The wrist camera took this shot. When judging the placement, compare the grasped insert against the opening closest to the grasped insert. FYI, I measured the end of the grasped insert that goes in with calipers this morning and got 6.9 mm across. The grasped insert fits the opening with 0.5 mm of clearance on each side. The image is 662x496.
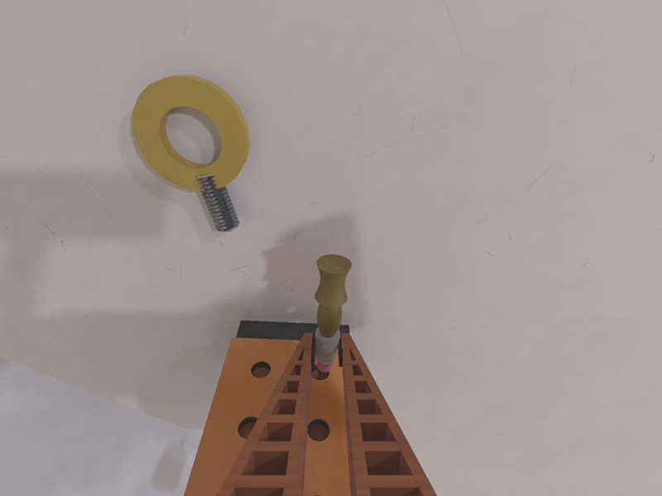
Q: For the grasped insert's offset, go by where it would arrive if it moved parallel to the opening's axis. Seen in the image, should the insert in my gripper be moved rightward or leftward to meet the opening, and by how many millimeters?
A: Leftward, 1.9 mm
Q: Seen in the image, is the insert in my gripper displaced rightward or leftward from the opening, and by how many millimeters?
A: Rightward, 1.9 mm
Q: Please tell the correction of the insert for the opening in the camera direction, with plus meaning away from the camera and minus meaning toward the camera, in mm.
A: +1.2 mm
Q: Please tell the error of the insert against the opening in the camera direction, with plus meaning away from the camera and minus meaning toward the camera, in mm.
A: -1.2 mm
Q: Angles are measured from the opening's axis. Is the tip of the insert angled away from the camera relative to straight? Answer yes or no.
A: no
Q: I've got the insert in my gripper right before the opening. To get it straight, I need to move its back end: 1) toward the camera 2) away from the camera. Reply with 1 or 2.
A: 1
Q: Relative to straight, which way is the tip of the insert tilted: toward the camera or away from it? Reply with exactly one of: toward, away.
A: toward
